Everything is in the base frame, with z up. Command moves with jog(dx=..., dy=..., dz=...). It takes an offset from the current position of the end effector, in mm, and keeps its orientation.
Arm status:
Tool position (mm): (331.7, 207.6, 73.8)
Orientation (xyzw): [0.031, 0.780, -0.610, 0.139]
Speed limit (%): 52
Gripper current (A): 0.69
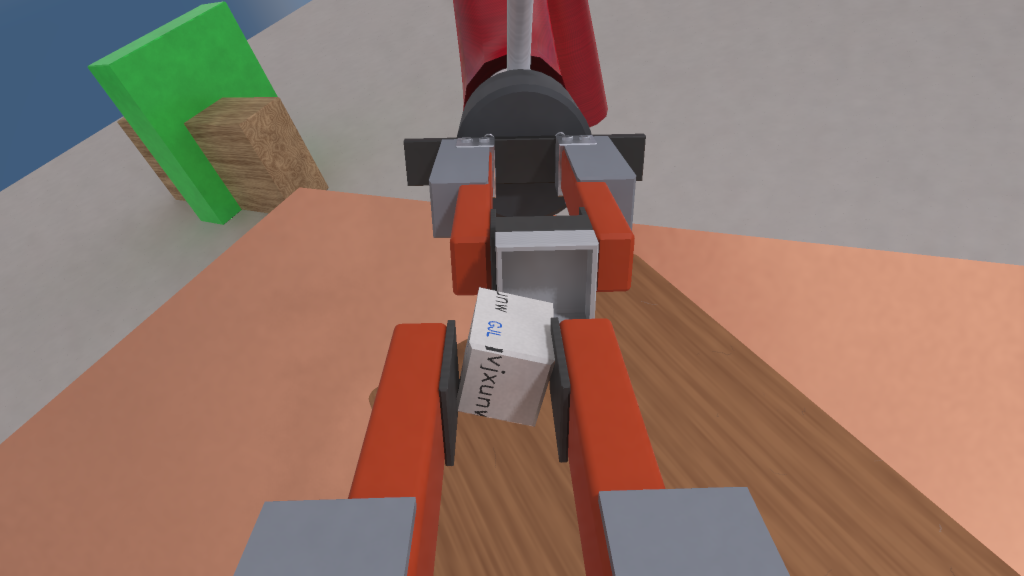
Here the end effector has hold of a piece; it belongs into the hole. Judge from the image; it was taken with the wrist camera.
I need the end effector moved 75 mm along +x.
jog(dx=75.0, dy=0.0, dz=0.0)
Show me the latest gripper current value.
0.69 A
